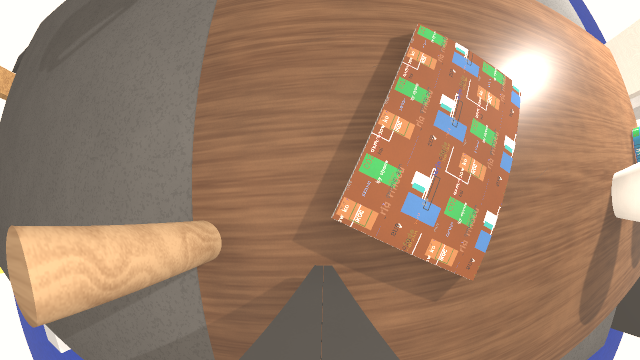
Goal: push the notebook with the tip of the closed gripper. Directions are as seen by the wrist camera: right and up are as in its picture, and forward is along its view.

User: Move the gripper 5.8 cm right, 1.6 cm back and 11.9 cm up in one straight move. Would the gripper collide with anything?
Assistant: Yes.

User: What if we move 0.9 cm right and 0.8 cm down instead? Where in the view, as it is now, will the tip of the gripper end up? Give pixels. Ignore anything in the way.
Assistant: (340, 284)
